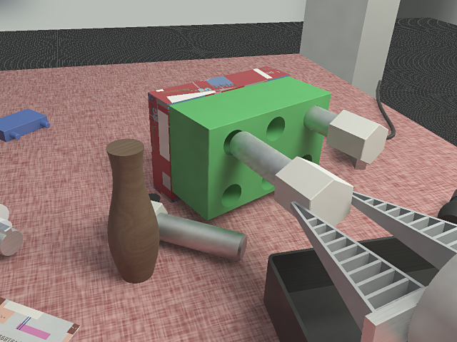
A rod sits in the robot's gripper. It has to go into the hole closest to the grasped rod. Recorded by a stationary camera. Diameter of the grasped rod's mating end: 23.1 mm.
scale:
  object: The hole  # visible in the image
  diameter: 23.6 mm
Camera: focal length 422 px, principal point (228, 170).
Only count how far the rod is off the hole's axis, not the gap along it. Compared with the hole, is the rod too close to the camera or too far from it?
Too far

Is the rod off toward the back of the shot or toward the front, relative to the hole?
Toward the back

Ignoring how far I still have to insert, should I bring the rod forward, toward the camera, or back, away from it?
I should bring it forward.

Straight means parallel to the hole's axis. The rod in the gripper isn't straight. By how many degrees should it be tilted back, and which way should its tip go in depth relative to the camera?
12°, tip toward the camera

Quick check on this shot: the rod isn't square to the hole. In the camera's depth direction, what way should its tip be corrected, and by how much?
Toward the camera, 12°

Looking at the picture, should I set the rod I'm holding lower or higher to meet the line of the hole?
lower

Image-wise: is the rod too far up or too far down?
Too far up
